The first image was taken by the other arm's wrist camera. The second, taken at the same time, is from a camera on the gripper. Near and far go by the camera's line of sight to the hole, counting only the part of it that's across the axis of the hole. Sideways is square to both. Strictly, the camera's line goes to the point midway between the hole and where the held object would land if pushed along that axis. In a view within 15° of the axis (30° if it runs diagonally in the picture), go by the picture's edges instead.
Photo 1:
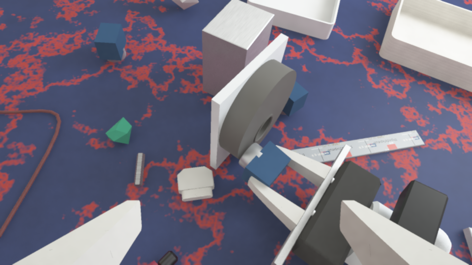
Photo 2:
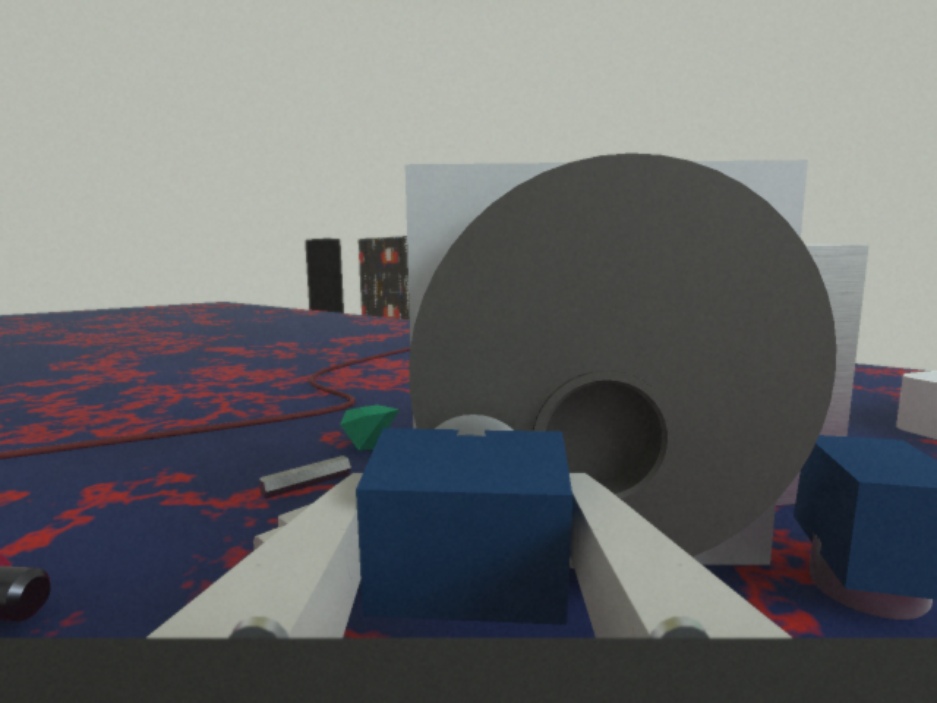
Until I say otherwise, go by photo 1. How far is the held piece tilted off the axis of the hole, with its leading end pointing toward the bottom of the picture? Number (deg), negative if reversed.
-4.7
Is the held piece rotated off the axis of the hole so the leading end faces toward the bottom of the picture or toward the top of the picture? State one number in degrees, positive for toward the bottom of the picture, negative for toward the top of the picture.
-4.7
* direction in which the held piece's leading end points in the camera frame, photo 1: [-0.77, -0.60, 0.22]
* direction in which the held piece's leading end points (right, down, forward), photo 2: [0.06, -0.23, 0.97]
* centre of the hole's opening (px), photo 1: (264, 128)
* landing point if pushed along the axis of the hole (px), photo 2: (474, 464)
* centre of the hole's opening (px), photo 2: (604, 441)
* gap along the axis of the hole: 1 mm
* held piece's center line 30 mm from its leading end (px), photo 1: (273, 174)
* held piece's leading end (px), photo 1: (247, 153)
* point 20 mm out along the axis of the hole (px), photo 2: (631, 478)
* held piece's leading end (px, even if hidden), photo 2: (474, 466)
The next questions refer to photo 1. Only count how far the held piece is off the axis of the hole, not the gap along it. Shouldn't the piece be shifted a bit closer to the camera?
No
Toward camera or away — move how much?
10 mm away from the camera.
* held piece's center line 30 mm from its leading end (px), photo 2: (464, 545)
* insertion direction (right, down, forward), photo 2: [0.00, -0.17, 0.98]
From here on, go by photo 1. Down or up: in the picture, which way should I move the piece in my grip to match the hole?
up
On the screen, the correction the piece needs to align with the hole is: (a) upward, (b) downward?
(a) upward
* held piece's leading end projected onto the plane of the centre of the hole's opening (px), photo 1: (246, 152)
